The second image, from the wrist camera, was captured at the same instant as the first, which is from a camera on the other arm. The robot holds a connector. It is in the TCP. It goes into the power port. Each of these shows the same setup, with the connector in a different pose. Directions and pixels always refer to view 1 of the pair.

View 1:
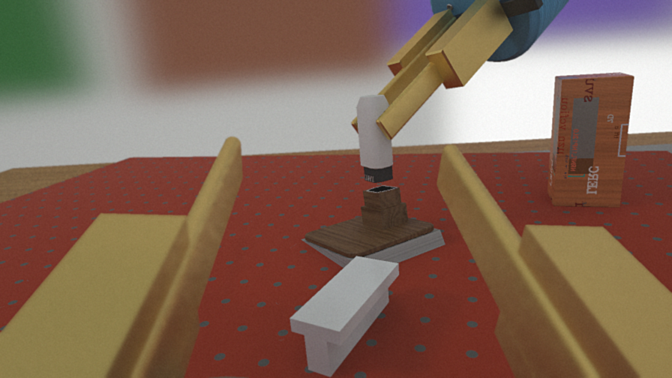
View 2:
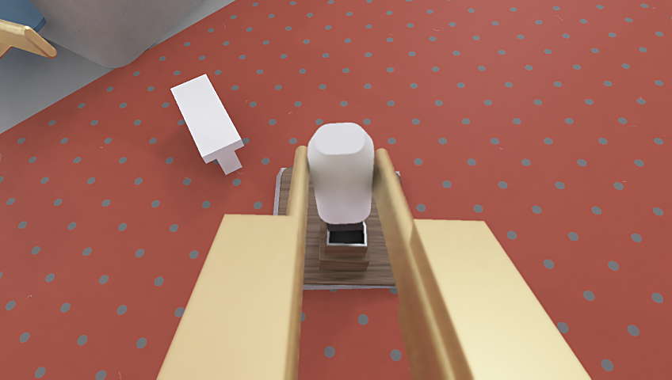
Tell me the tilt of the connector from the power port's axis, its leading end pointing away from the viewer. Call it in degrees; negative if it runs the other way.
5
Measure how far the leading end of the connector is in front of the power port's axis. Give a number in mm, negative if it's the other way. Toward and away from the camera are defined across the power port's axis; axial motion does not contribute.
2.4
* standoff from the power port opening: 6.7 mm

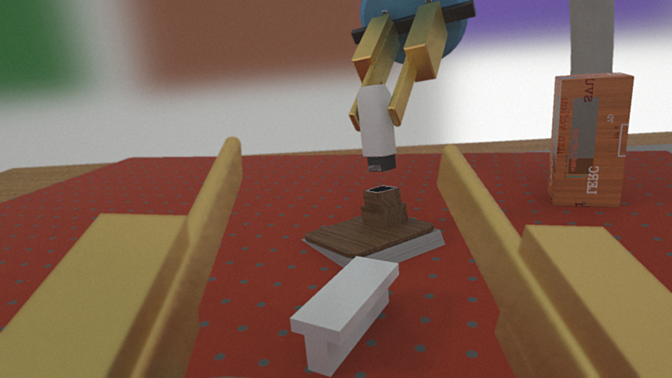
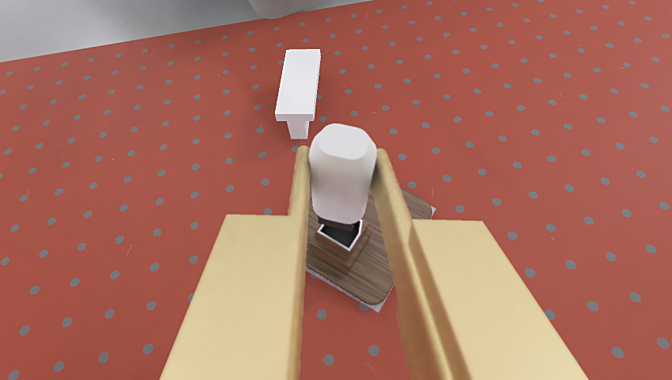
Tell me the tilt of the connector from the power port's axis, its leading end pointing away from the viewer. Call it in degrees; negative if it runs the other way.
-1
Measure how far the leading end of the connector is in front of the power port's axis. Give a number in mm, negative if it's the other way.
1.5
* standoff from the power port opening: 12.4 mm

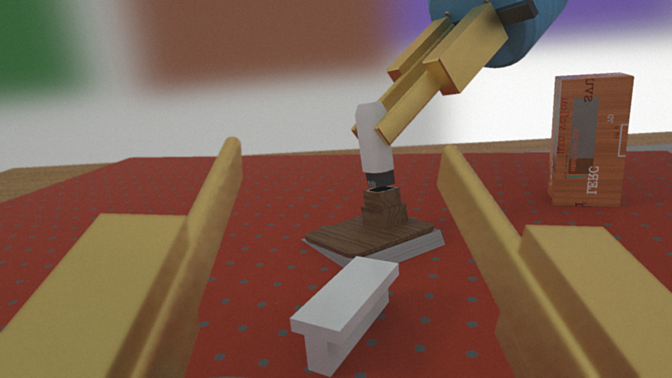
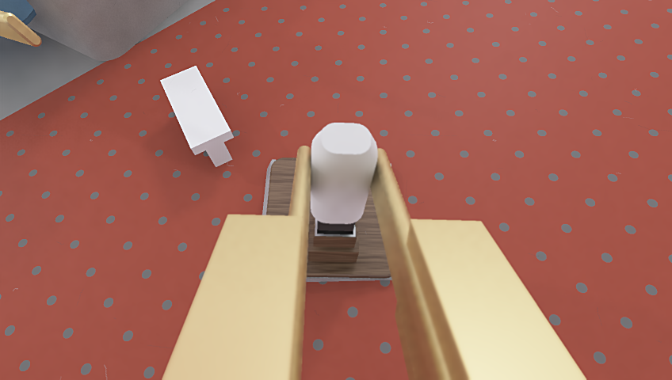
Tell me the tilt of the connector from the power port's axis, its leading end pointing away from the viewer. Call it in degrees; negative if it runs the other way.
0
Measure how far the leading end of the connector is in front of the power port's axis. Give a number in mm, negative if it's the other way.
0.0
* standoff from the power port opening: 2.6 mm

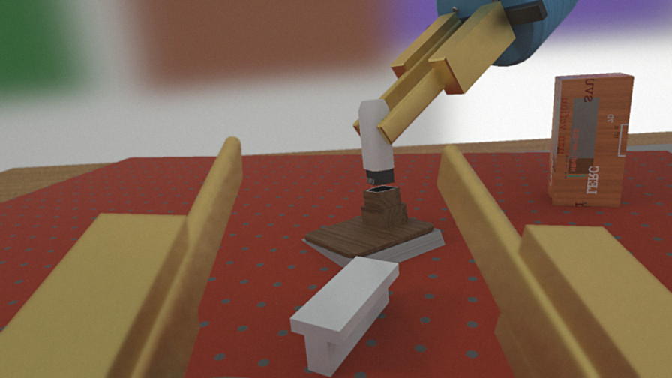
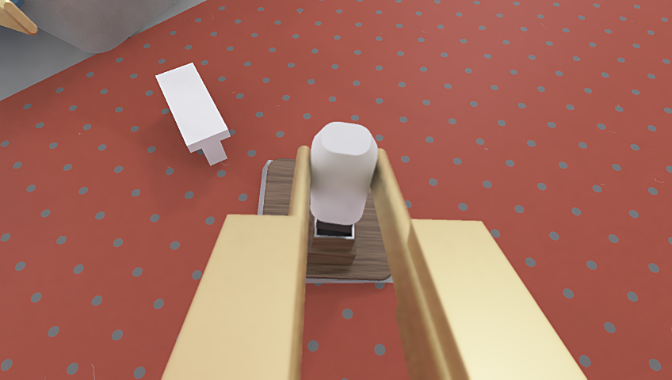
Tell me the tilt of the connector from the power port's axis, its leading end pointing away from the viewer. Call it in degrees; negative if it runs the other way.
3
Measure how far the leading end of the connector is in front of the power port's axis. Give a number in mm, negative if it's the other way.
0.0
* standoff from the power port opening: 4.2 mm

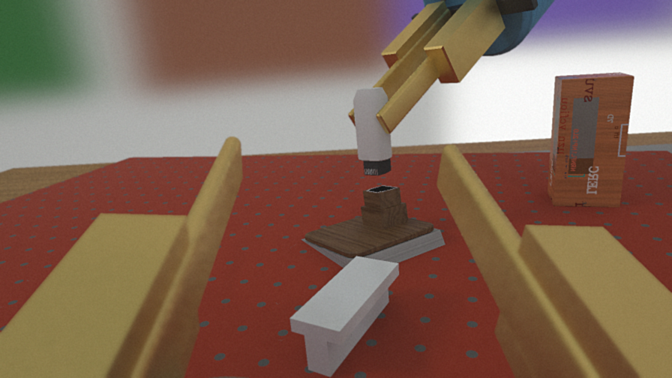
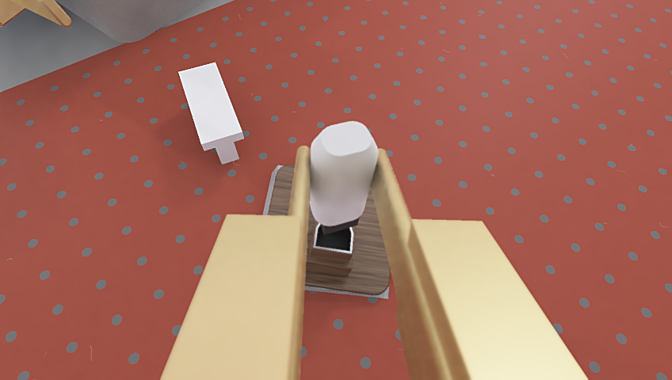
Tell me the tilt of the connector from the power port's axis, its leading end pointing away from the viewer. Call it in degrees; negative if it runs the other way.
4
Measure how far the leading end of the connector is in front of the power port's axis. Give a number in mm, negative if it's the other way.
2.7
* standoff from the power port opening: 11.1 mm
